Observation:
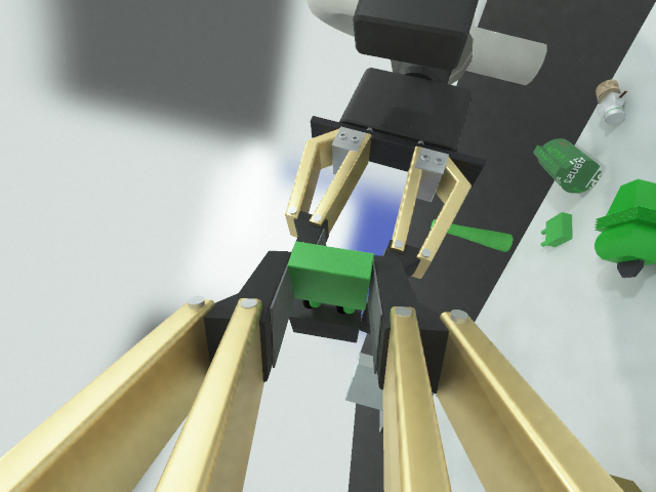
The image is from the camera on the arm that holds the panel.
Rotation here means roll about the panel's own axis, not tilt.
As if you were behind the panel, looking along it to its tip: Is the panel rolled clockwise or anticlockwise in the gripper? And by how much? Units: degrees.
8° clockwise
